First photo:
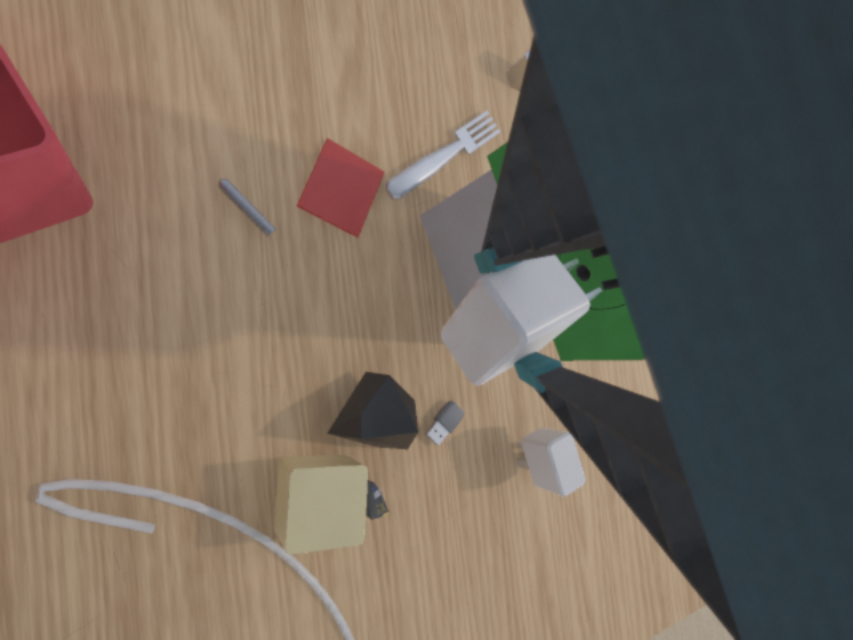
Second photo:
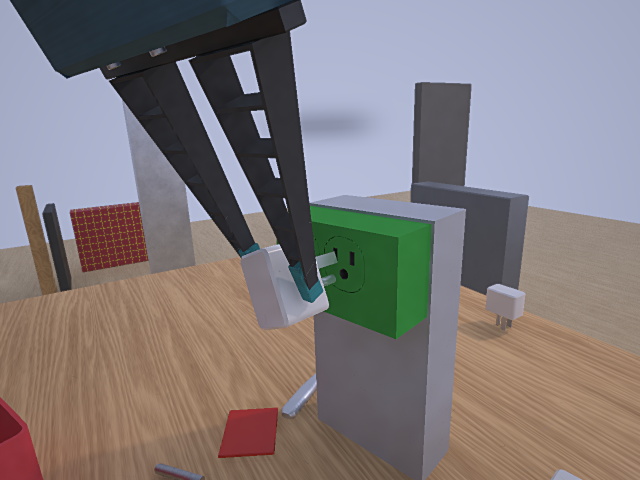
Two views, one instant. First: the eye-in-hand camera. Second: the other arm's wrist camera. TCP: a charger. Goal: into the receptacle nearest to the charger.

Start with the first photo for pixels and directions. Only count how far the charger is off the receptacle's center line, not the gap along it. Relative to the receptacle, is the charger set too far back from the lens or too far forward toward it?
Too far forward toward the lens, 2.0 mm.
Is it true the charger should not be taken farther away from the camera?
No
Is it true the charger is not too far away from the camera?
Yes
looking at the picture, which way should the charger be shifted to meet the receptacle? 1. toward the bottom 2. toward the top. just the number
2
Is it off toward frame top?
No
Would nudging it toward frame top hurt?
No
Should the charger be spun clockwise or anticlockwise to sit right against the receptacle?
clockwise
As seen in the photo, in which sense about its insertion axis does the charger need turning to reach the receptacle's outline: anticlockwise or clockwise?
clockwise
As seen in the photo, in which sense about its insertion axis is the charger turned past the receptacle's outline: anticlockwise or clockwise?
anticlockwise
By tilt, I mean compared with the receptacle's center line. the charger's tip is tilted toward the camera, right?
no
